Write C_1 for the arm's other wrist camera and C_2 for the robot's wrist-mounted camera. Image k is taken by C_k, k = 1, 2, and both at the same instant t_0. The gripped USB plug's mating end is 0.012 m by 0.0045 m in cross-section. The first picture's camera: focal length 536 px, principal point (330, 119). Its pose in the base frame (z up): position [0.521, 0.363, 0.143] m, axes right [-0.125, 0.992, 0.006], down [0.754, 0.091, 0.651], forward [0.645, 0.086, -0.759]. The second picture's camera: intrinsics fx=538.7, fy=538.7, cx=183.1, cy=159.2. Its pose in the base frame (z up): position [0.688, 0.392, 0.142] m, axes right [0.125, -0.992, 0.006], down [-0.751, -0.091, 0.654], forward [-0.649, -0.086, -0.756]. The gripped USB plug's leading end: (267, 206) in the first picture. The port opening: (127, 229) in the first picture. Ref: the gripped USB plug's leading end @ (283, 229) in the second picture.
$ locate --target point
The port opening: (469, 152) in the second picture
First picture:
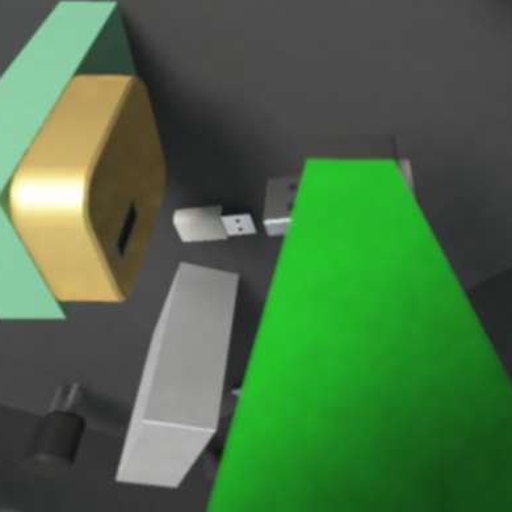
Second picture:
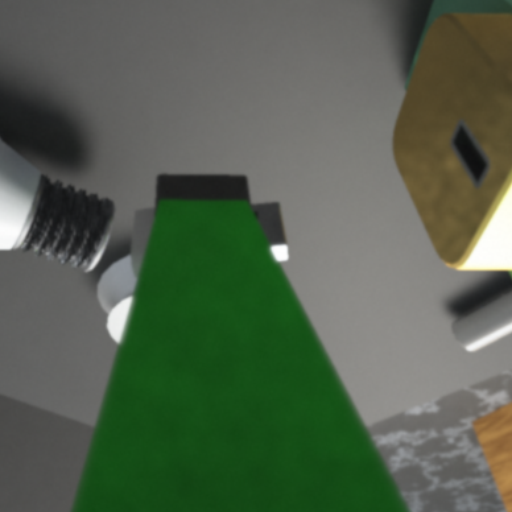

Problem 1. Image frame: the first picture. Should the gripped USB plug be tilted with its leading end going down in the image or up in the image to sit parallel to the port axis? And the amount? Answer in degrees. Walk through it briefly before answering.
Leading end at (267, 206)
30 mm back along its center line: (410, 192)
If it were straight, that would be at (409, 207)
The difference has a component of 15.0 px up in the image
At about 4.84 px/mm, that's 15.0 / 4.84 = 3.1 mm
Its tail end leans asin(3.1 / 30) = 6° that way, so its leading end points down in the image
Answer: Up, 6°
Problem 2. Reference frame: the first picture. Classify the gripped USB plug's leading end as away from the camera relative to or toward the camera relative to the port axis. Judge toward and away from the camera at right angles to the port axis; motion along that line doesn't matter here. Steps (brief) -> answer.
The first picture: leading end at (267, 206), port at (127, 229)
The second picture: leading end at (283, 229), port at (469, 152)
Let g be the gap along the axis, d the offset away from the first picture's camera, and s the offset downward in the first picture
s ≈ -5.2 mm
In the first picture it looks 27.4 mm out along the axis: 0.94 g + 0.33 d + 0.01 s = 27.4
In the second picture it looks 16.0 mm across the axis (down is positive): -1.0 d + 0.02 s = 16.0
Solving: g = 34.9 mm, d = -16.1 mm
Answer: Toward
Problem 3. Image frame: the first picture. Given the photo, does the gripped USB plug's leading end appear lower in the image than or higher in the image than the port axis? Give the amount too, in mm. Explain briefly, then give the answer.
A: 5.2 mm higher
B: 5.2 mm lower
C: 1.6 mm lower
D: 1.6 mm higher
Leading end at (267, 206), port at (127, 229)
Gap along the axis ≈ 34.7 mm
Pushed straight in, it lands at (101, 205)
Its miss has a component of 23.7 px up in the image
Scale that way ≈ 4.57 px/mm
Offset = 23.7 / 4.57 = 5.2 mm
Answer: A
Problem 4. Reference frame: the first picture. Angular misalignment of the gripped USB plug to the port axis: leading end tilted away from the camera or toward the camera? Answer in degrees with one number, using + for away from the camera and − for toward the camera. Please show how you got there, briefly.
If it were straight, the gripped USB plug would be seen about 84° from end-on
It's seen about 78° from end-on
Its tail end leans 84 - 78 = 6° toward the camera, so its leading end points away from the camera
Answer: +6
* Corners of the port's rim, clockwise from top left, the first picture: (131, 202), (136, 215), (121, 257), (116, 244)
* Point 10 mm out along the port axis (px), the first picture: (169, 229)
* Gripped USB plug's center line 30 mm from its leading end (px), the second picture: (138, 242)
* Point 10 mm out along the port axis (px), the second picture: (418, 152)
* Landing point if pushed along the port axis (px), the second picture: (452, 231)
